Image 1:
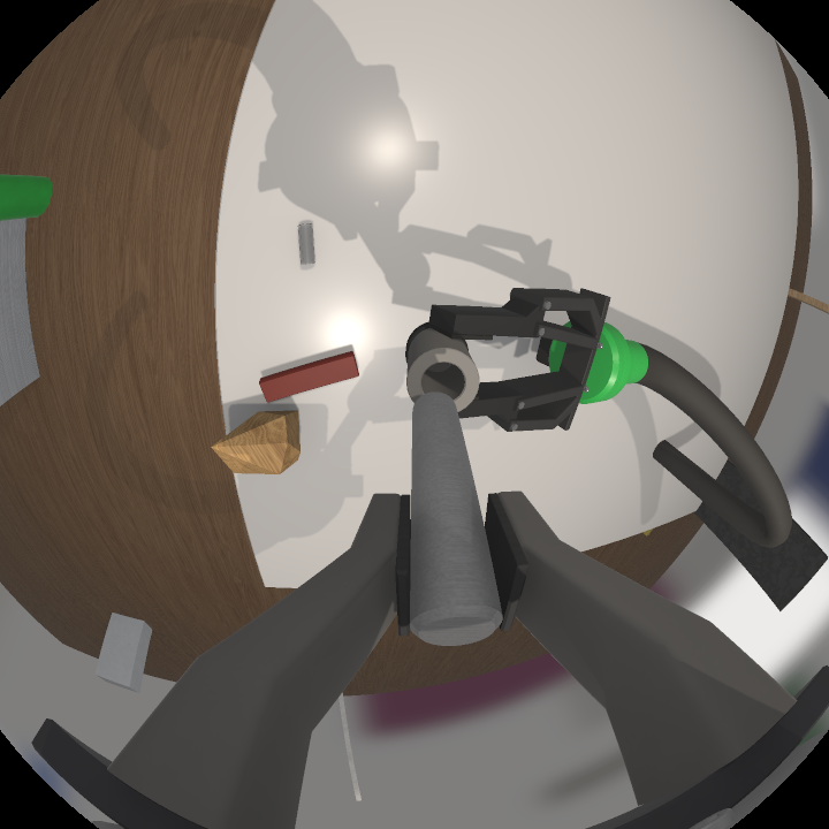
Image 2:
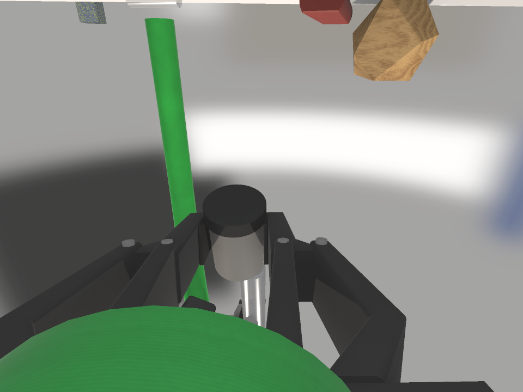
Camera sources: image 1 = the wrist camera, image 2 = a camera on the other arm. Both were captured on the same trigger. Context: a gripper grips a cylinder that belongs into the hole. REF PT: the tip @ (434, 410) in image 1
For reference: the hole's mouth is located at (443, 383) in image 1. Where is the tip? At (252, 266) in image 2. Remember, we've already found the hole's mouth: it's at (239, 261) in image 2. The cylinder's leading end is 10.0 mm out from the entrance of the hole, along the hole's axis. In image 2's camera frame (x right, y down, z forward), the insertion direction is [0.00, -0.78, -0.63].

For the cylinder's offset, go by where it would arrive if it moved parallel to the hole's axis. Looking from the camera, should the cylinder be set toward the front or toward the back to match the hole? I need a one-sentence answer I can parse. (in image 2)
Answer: It should be set toward the front.
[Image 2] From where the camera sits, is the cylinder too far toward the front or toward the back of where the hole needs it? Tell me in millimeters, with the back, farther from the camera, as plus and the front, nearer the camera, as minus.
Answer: +2.4 mm
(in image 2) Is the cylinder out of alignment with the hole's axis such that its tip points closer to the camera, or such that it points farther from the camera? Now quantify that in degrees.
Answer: 0°
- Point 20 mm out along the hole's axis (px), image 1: (447, 404)
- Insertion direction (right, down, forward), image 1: [0.00, -0.47, 0.88]
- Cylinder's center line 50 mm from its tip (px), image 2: (253, 307)
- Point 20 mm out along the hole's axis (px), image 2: (240, 279)
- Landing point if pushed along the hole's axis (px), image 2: (251, 257)
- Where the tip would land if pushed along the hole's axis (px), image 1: (433, 399)
